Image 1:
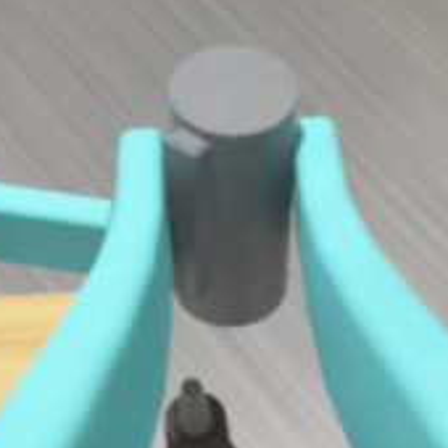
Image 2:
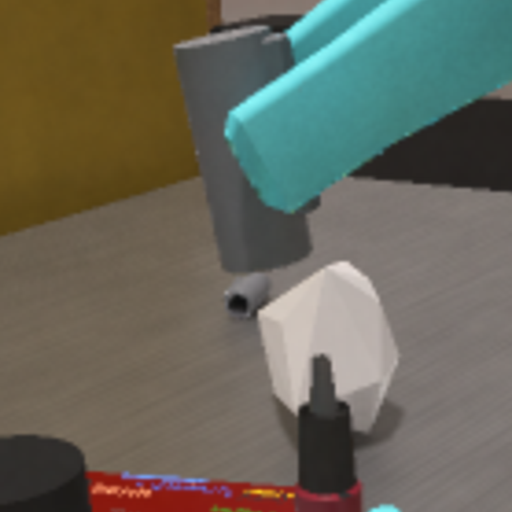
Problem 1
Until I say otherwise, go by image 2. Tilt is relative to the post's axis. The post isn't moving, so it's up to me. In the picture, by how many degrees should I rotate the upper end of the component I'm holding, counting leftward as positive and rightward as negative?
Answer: -8°
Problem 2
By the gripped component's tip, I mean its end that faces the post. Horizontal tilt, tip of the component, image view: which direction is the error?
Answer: Right
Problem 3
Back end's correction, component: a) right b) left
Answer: a
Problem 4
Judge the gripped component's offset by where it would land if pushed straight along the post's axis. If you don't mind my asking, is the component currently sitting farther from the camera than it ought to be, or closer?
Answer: farther
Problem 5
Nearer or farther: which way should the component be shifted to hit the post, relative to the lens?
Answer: Nearer
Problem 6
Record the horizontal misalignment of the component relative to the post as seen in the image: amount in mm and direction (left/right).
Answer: 6.6 mm left
